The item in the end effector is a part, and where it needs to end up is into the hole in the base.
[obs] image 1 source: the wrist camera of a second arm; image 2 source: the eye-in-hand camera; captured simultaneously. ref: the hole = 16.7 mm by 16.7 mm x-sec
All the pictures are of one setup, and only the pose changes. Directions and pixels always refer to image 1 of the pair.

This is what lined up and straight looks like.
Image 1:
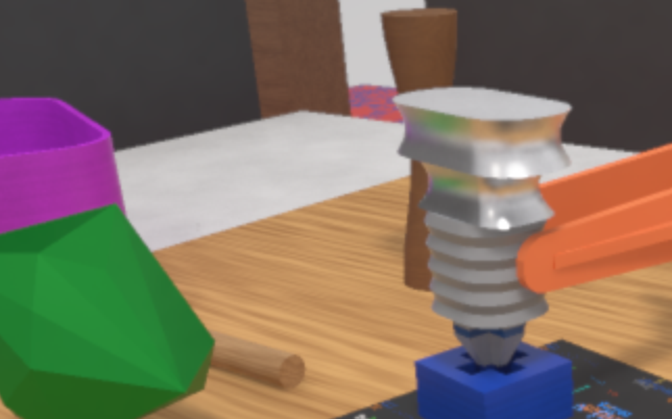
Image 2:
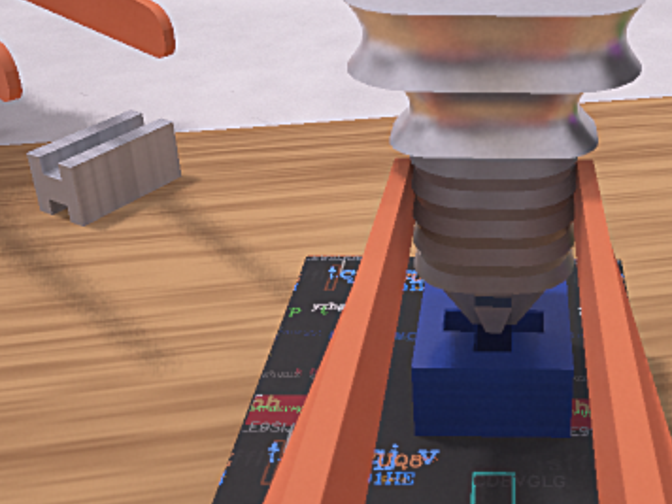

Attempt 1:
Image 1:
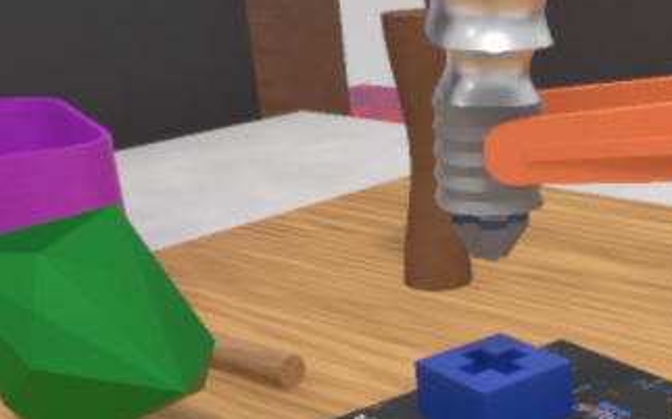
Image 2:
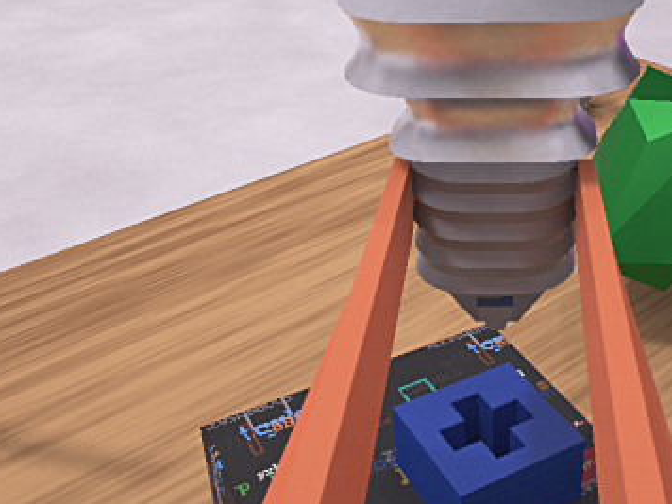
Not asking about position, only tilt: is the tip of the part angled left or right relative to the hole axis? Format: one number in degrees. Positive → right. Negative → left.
-2

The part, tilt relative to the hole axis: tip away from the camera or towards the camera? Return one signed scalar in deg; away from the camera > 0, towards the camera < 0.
1

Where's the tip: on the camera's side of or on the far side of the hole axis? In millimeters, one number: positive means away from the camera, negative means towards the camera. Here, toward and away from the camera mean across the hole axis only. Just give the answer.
1.7

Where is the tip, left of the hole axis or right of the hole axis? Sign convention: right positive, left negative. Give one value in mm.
0.6
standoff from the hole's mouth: 24.1 mm
